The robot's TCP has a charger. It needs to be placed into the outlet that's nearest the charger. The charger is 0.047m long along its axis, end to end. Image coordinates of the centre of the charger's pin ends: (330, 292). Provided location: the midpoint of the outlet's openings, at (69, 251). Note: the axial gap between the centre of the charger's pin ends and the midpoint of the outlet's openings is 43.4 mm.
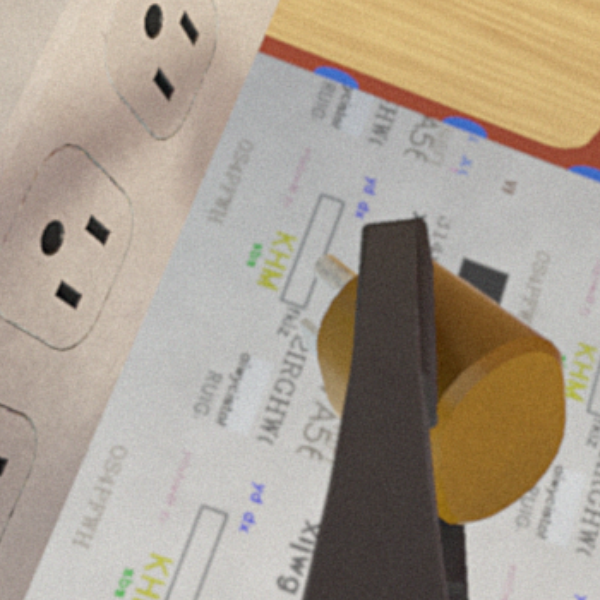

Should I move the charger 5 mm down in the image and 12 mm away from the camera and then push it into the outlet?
No. That move goes the wrong way. Tilt the charger's tail end 17° up in the image and 30° away from the camera, pivoting on its tip. Twist it 27° counterclockwise, as seen from its tail end. Move the charger 5 mm down in the image and 12 mm towards the camera. Then push it straight in.
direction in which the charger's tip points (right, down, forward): [-0.58, -0.44, 0.68]
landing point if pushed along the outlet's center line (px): (114, 234)
